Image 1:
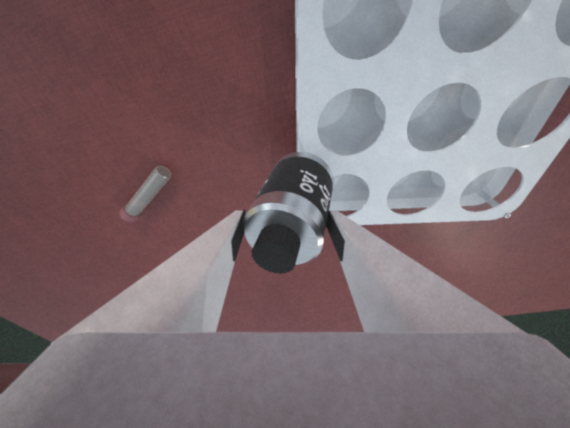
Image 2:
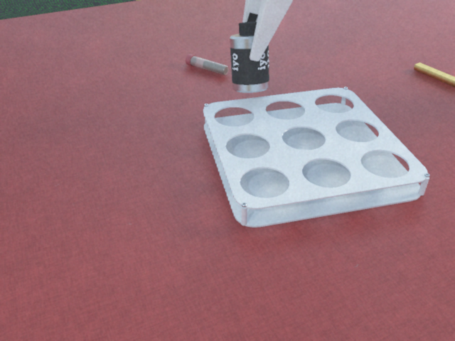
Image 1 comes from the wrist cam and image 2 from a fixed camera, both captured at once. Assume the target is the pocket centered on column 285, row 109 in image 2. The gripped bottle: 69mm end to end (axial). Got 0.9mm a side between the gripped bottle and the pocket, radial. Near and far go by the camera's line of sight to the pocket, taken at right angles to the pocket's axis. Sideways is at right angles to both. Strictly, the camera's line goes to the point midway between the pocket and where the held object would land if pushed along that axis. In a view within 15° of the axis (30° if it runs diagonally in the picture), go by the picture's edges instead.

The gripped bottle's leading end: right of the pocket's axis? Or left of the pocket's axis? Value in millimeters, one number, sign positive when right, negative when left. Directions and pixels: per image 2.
-38.1
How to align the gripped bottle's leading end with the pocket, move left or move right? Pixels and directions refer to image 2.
Right
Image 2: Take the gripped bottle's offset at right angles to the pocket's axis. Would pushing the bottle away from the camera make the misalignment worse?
Yes
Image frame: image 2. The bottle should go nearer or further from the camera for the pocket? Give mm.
Nearer, 20.0 mm.
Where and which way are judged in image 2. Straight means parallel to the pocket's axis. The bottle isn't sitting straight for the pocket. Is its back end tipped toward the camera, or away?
Away
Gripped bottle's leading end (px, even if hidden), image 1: [303, 178]
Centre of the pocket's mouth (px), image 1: [351, 125]
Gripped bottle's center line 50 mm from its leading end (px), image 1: [283, 229]
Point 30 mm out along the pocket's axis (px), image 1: [364, 144]
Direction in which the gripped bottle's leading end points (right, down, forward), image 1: [0.26, -0.59, 0.76]
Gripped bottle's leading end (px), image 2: [250, 88]
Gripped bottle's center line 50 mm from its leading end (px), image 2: [249, 41]
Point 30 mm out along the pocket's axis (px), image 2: [287, 83]
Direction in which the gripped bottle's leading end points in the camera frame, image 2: [0.06, 0.92, 0.39]
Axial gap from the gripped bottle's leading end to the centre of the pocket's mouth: 12.5 mm
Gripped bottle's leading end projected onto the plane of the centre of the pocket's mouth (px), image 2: [250, 98]
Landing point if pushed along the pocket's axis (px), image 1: [301, 169]
